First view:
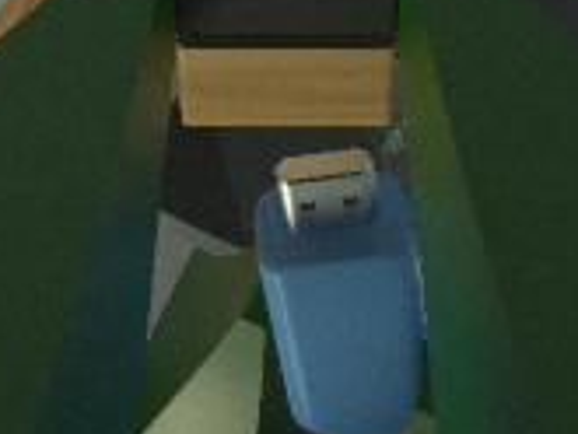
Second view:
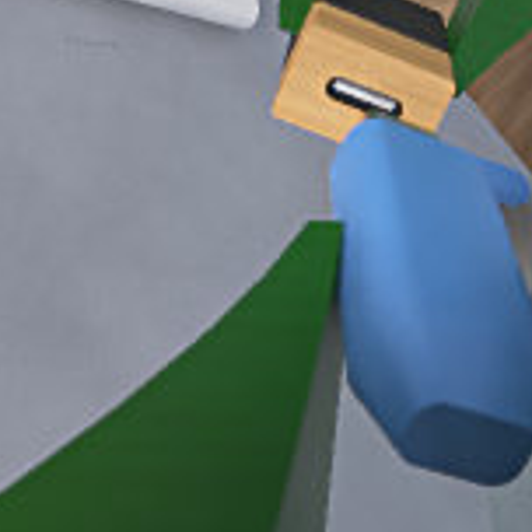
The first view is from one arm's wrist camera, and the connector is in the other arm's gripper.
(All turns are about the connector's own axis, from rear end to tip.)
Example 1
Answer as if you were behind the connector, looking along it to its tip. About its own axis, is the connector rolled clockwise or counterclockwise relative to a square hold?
Clockwise
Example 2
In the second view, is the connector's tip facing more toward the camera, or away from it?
Away
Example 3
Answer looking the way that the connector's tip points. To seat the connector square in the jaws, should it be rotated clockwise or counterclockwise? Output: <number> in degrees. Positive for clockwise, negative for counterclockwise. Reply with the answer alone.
-27
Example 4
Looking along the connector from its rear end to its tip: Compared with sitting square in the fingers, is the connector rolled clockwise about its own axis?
Yes
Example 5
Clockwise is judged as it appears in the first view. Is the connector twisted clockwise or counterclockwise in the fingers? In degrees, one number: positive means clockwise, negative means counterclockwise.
-27
